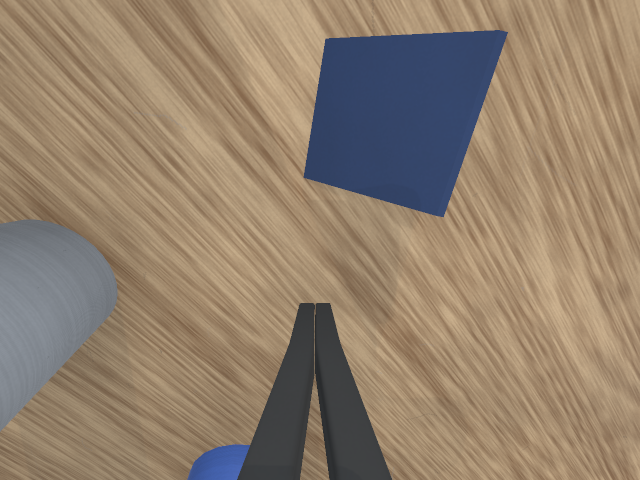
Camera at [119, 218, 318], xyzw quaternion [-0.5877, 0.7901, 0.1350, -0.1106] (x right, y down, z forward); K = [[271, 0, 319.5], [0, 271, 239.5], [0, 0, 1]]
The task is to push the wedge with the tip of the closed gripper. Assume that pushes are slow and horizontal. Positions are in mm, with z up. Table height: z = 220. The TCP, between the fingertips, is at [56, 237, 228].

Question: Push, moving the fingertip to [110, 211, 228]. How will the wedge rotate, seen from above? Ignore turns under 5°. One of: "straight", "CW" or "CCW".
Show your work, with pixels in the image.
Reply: The push goes from [314, 318] to [343, 162].
In the image, it goes mostly up.
The center of mass is at [393, 127].
The push's line passes left of the center of mass.
Pushing up, left of the center of mass, turns it clockwise.
Answer: CW
